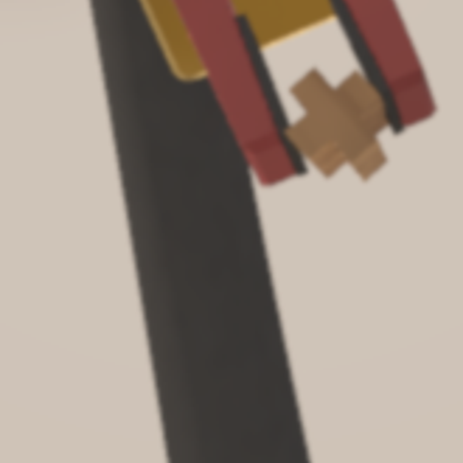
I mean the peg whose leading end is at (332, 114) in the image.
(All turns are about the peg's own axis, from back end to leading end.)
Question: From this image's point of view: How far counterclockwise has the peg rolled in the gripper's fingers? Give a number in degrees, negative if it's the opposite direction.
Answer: 18
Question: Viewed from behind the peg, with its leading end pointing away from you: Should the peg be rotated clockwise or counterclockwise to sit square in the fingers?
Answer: counterclockwise
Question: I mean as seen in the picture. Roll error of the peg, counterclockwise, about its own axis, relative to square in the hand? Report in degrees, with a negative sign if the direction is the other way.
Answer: 18
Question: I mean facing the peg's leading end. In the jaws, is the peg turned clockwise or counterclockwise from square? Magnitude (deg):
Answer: counterclockwise, 18°
